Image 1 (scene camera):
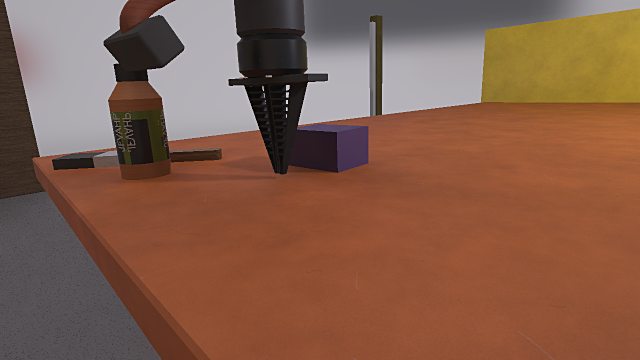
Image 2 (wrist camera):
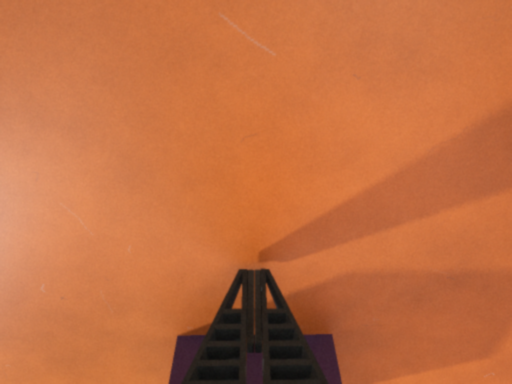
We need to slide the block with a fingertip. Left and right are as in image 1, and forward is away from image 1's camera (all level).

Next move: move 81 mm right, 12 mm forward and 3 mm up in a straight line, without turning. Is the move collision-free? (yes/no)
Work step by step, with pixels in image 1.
Path of the gripper's tip: [280, 173] to [366, 164]
Height above the table: 4 mm to 7 mm
After 50 mm, a finger hits the block at [333, 131].
Answer: no
